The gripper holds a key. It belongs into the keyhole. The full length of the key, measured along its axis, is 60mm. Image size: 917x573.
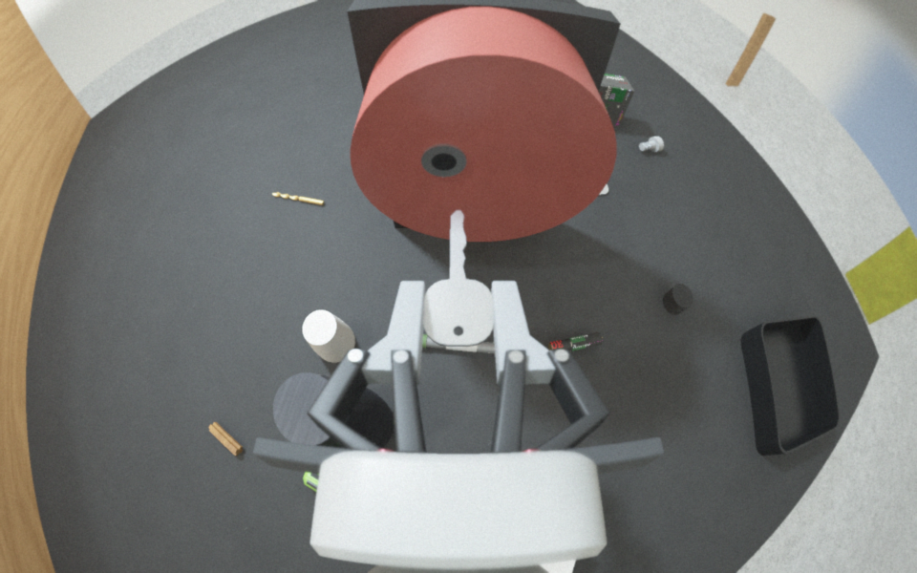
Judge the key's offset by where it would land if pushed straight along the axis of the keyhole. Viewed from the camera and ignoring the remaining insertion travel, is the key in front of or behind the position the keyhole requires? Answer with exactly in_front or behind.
in_front

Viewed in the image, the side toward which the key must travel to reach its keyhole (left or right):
Left
